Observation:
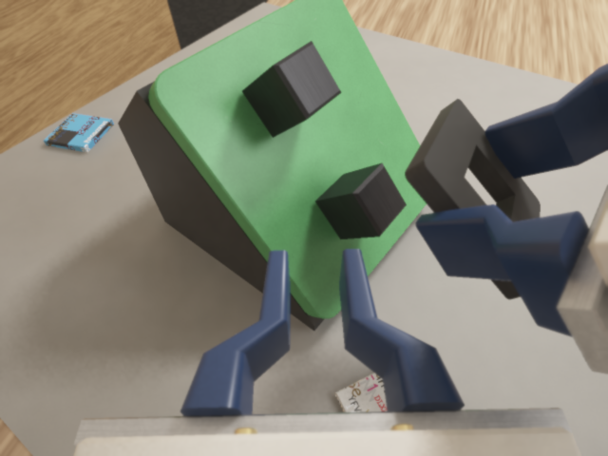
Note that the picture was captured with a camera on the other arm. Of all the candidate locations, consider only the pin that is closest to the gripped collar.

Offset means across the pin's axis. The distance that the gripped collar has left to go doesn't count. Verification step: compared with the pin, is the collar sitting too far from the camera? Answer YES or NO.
YES
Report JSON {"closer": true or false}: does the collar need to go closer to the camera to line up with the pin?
{"closer": true}
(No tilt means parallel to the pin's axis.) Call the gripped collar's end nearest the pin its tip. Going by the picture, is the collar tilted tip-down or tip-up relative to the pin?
tip-down
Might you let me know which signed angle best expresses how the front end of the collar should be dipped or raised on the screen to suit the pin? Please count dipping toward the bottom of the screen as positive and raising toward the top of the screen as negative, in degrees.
-17.6°
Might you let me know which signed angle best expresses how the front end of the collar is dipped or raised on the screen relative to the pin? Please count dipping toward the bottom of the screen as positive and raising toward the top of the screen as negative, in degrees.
+17.6°
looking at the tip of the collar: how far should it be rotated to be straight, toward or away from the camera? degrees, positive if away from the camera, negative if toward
+8.0°
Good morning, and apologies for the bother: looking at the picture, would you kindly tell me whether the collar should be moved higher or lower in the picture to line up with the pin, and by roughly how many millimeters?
Higher, by 4.5 mm
